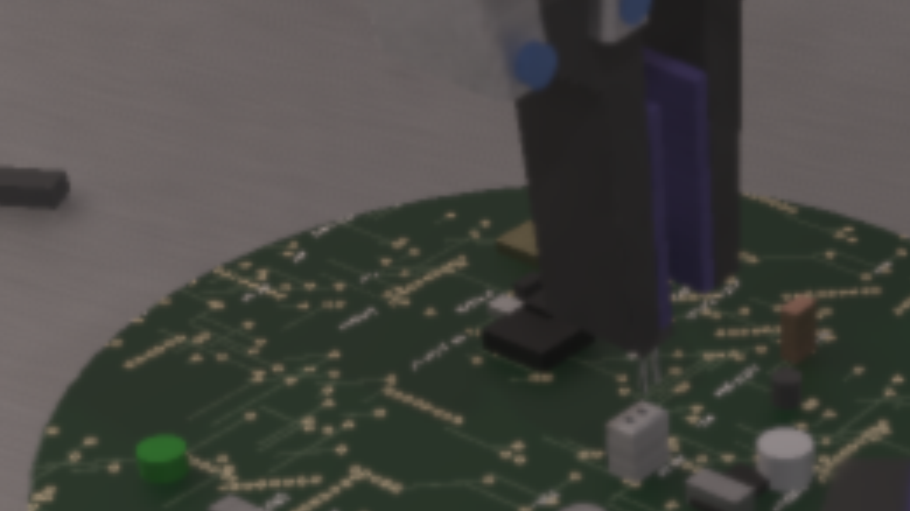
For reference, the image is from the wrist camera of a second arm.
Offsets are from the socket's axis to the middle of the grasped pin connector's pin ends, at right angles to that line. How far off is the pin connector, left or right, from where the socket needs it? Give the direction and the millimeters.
2 mm right
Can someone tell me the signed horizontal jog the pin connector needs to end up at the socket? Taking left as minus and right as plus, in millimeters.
-2 mm
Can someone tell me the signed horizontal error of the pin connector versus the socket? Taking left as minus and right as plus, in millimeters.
+2 mm
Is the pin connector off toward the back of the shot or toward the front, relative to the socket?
Toward the front
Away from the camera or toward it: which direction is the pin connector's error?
Toward the camera.
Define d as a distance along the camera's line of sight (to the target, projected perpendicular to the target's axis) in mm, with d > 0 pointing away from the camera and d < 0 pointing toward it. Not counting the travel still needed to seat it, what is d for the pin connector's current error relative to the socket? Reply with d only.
-2
